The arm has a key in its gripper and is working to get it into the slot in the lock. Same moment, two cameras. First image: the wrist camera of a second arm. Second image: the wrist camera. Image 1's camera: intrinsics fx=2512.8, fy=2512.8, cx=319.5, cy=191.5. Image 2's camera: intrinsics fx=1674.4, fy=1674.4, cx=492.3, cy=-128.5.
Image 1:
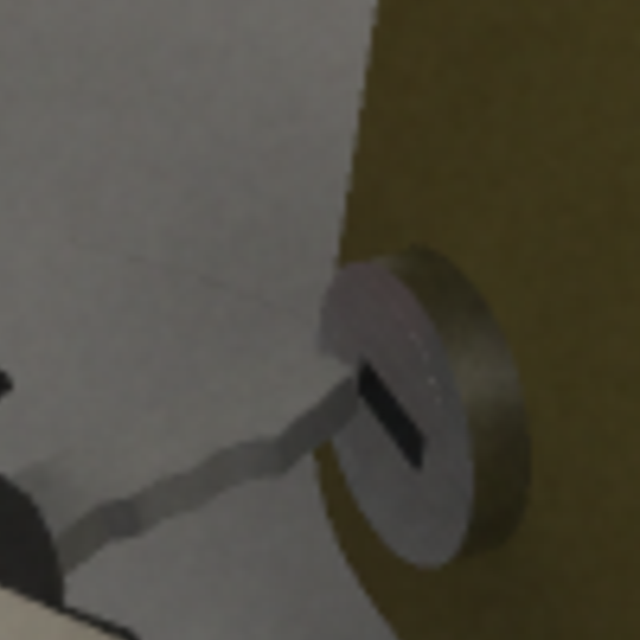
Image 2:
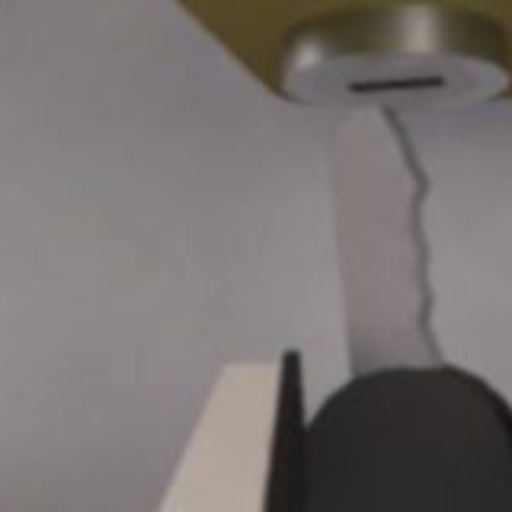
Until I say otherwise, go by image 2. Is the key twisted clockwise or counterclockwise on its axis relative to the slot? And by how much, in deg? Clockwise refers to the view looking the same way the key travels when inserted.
counterclockwise, 13°
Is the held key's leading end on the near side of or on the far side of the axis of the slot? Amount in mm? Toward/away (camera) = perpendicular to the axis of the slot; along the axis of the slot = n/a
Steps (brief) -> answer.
Image 2: tip at (372,108), slot at (396,84)
Image 1: tip at (346,381), slot at (391,414)
Let g be the gap along the axis, d the offset away from image 2's camera, and s the offset to the right in image 2
s ≈ -2.0 mm
In image 2 it looks 1.9 mm out along the axis: 0.96 g + 0.27 d = 1.9
In image 1 it looks -2.6 mm across the axis (down is positive): 0.51 d + 0.86 s = -2.6
Solving: g = 2.5 mm, d = -1.7 mm
Final answer: near side, 1.7 mm
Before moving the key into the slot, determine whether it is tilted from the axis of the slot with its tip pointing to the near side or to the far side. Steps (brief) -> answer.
If it were straight, the key would be seen about 75° from end-on
It's seen about 85° from end-on
Its back end leans 85 - 75 = 10° to the far side, so its tip points to the near side
Final answer: near side
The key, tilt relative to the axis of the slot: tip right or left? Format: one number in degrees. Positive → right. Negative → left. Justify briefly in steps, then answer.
Tip at (372,108)
30 mm back along its center line: (415,494)
If it were straight, that would be at (377,501)
The difference has a component of 39.2 px right
At about 13.16 px/mm, that's 39.2 / 13.16 = 3.0 mm
Its back end leans asin(3.0 / 30) = 6° that way, so its tip points left
Final answer: -6
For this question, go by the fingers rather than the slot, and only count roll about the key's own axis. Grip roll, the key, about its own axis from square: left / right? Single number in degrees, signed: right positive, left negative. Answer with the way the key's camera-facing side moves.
-22
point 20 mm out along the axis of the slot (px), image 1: (83,498)
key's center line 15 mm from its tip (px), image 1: (123,487)
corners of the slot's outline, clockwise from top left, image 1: (363,353), (427,438), (419,476), (356,391)
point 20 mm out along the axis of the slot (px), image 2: (400,331)
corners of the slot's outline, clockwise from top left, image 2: (345,83), (440,75), (447,85), (353,92)
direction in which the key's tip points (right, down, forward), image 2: [-0.13, -0.97, 0.22]
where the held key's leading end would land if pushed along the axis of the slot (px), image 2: (372,79)
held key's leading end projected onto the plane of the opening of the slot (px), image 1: (383,371)
